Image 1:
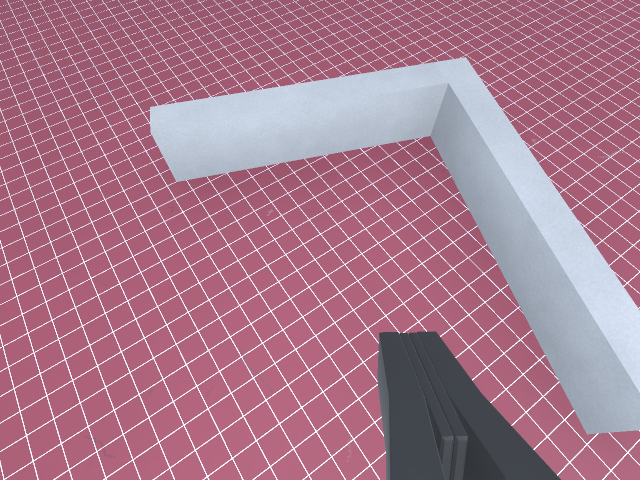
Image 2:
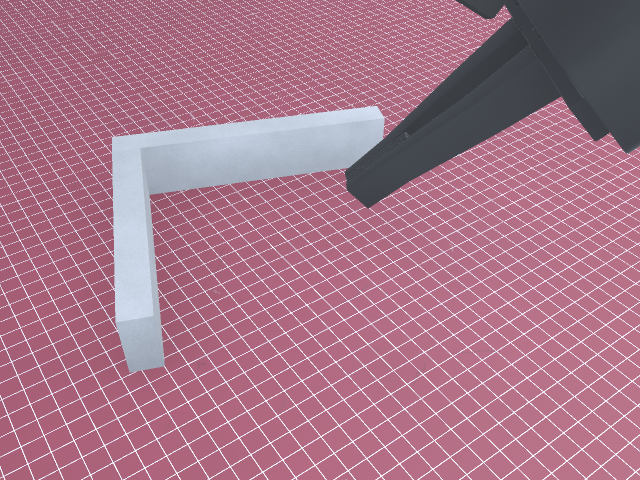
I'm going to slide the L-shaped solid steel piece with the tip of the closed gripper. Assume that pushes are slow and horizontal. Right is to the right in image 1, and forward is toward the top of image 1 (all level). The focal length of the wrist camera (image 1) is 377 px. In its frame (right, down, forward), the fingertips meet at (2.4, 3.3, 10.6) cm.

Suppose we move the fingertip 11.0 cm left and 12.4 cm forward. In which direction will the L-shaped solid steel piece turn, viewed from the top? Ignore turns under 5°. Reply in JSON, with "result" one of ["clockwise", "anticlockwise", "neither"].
{"result": "clockwise"}

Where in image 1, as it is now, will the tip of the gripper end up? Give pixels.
(126, 72)
